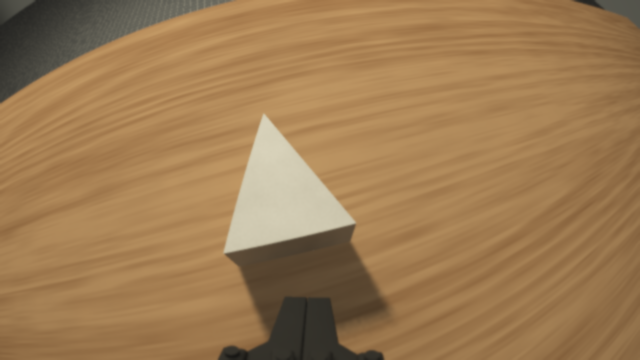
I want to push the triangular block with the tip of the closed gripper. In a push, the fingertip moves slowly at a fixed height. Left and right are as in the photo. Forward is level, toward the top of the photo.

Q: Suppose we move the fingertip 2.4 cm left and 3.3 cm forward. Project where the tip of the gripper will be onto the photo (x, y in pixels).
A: [256, 236]

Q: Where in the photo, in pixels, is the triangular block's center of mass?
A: [282, 201]

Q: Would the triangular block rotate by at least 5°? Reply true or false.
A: true
